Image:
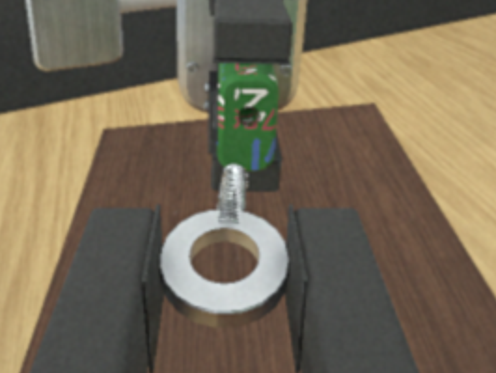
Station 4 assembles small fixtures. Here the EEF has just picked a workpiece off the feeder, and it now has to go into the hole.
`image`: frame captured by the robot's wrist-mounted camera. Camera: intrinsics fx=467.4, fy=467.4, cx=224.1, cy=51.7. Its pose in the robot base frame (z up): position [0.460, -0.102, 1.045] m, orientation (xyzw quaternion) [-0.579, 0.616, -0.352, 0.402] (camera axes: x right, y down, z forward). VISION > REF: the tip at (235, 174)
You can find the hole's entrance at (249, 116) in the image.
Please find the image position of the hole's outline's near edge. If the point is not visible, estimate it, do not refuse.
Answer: (248, 106)

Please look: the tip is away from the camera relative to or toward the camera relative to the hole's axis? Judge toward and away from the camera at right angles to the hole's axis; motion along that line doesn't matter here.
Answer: Away

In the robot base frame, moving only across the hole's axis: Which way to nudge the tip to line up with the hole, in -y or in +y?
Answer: -y

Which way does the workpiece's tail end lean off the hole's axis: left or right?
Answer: Left

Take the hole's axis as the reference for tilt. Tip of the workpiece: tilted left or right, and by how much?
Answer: Right by 6°

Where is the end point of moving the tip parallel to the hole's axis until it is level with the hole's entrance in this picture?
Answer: (233, 134)

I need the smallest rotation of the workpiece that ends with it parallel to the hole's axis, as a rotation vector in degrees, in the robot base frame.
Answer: [0, 1, 6]

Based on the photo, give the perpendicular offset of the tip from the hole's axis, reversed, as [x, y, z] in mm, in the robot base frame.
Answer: [0.3, -4.5, 5.2]

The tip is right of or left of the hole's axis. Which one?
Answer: Left

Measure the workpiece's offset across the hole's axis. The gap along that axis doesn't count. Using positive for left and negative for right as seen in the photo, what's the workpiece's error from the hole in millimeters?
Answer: +4 mm

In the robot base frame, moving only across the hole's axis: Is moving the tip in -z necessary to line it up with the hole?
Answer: No

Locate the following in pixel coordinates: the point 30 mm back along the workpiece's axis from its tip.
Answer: (221, 280)

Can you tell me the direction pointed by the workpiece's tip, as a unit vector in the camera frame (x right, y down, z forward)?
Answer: [0.10, -0.39, 0.92]

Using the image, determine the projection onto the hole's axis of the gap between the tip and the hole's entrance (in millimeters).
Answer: 18 mm

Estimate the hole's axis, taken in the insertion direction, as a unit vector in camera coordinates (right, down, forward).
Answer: [0.00, -0.37, 0.93]

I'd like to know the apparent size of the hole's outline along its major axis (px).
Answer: 24 px

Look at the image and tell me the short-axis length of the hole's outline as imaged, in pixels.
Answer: 21 px
